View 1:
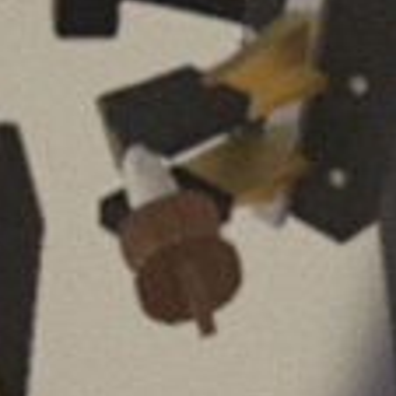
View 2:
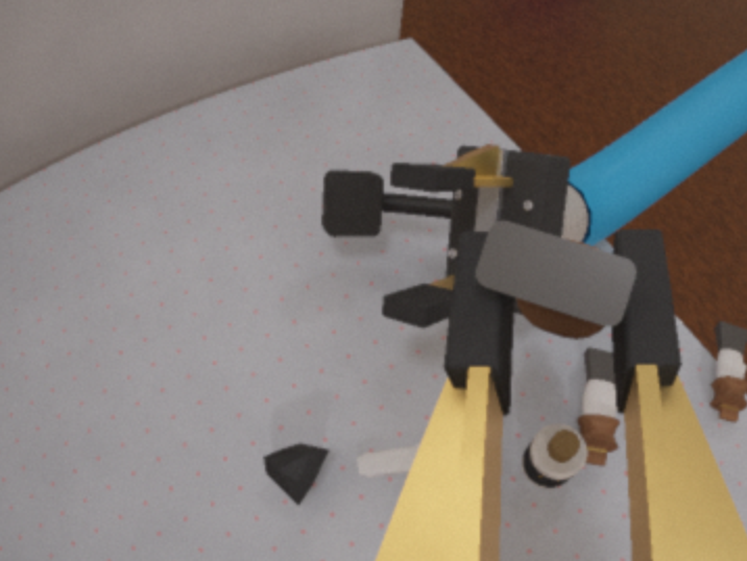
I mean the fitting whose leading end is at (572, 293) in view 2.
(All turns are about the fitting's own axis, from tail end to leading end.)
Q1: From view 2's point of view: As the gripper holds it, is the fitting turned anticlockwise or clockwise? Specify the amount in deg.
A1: 19 degrees clockwise
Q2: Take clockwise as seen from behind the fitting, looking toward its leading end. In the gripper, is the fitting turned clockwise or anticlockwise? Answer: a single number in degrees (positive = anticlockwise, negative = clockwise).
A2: -19
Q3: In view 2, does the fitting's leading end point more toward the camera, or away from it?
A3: away
